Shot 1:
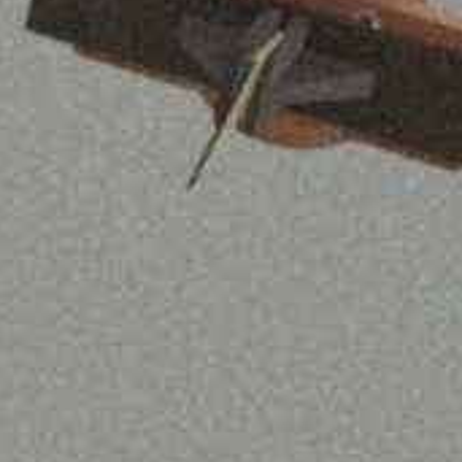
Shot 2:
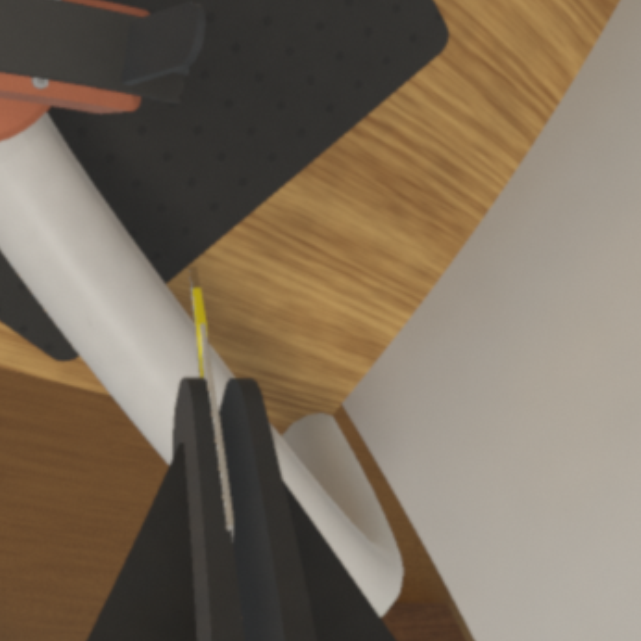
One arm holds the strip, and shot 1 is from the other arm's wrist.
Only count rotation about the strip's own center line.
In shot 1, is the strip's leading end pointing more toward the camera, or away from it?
toward
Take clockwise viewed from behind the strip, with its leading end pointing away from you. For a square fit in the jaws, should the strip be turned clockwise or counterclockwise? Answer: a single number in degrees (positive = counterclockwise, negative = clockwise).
-12
